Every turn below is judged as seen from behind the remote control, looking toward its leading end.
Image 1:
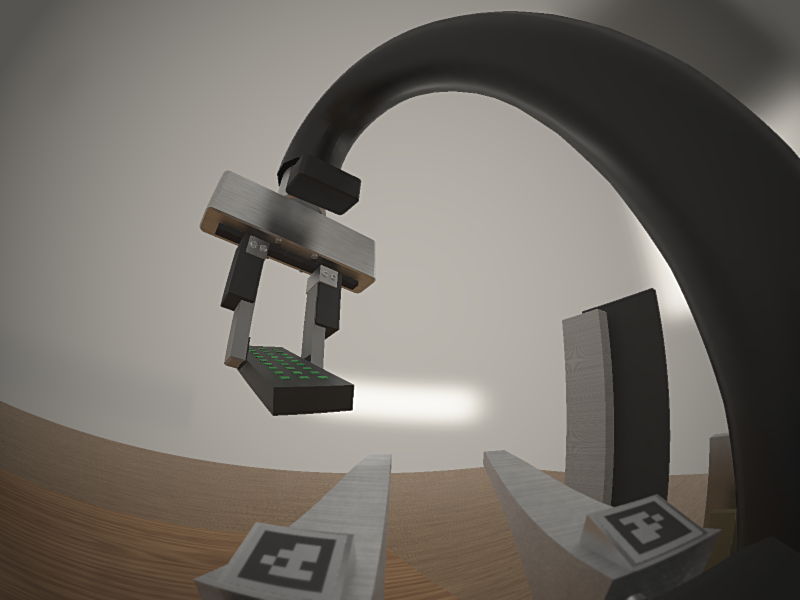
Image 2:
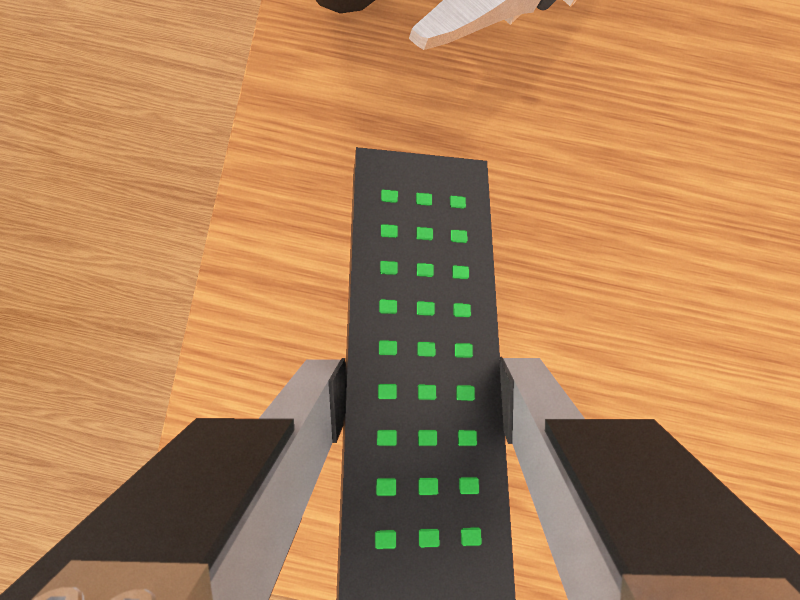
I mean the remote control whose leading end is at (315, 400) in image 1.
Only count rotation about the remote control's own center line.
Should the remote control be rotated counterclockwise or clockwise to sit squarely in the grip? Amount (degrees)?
13° counterclockwise
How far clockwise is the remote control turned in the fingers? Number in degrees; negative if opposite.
13
